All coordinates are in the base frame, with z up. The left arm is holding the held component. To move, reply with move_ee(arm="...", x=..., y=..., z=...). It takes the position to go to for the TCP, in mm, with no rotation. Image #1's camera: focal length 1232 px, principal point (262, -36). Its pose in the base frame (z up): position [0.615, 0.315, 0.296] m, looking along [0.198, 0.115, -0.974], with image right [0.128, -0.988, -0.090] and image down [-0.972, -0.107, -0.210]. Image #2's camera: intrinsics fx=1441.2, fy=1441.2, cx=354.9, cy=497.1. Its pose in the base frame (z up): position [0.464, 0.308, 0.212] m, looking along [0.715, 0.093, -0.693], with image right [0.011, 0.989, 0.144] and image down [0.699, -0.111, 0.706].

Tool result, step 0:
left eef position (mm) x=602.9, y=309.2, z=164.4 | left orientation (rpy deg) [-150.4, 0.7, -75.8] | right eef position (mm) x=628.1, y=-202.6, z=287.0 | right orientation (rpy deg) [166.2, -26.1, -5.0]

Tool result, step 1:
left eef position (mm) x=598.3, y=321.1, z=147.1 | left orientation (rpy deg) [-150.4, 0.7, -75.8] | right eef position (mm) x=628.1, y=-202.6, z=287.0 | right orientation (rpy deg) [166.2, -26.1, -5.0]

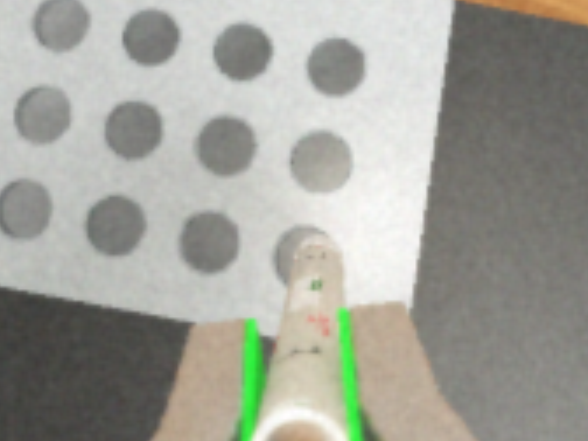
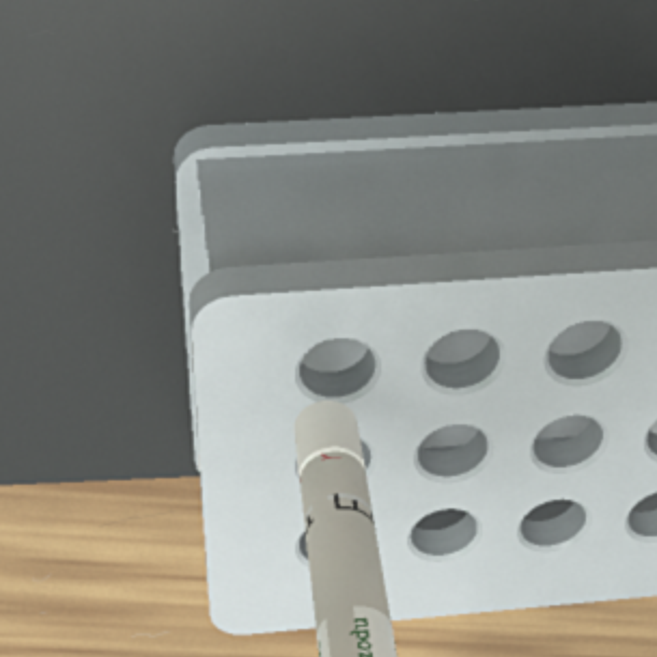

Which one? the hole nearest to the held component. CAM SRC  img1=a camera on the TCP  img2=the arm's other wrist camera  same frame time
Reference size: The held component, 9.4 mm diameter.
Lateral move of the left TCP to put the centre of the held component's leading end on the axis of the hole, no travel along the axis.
move_ee(arm="left", x=597.6, y=324.5, z=147.1)
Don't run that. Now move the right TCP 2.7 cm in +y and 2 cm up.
move_ee(arm="right", x=628.1, y=-175.6, z=307.0)
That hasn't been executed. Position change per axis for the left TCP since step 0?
x=-4.6, y=11.9, z=-17.3
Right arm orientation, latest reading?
[166.2, -26.1, -5.0]
